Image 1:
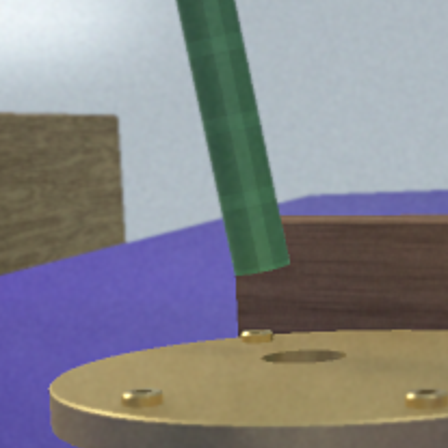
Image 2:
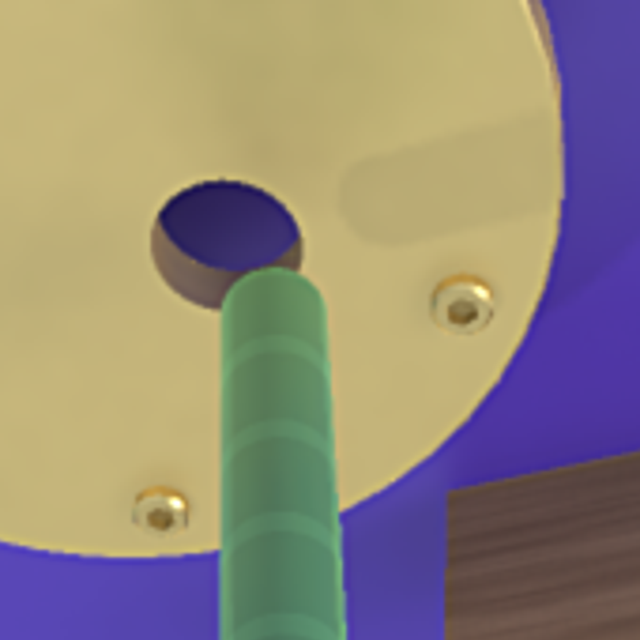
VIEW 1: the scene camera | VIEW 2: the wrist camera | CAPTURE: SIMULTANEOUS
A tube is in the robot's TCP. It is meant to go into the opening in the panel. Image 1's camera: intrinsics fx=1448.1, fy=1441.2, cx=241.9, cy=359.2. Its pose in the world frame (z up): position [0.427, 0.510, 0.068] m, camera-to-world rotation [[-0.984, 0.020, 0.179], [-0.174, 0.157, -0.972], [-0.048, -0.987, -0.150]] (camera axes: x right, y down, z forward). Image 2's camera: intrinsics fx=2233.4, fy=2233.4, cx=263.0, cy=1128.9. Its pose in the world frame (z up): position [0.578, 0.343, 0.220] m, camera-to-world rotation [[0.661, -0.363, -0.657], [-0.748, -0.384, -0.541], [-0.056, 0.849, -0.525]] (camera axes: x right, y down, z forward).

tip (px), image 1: (262, 268)
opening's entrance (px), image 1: (303, 356)
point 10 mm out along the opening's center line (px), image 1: (301, 300)
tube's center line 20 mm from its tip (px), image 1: (238, 157)
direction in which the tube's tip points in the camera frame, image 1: [0.21, 0.96, 0.17]
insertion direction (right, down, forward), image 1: [0.05, 0.99, 0.15]
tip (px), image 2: (274, 318)
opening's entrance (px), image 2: (226, 247)
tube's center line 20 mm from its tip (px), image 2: (277, 439)
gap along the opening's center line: 15.7 mm
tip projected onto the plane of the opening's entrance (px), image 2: (282, 211)
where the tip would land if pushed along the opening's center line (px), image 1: (266, 356)
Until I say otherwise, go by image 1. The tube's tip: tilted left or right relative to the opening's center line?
right
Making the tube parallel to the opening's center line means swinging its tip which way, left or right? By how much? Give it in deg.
9.2 degrees left
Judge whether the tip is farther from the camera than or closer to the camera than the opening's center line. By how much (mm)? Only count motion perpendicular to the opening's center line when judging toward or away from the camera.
2.3 mm farther
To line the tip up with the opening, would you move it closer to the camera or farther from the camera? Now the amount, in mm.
2.3 mm closer
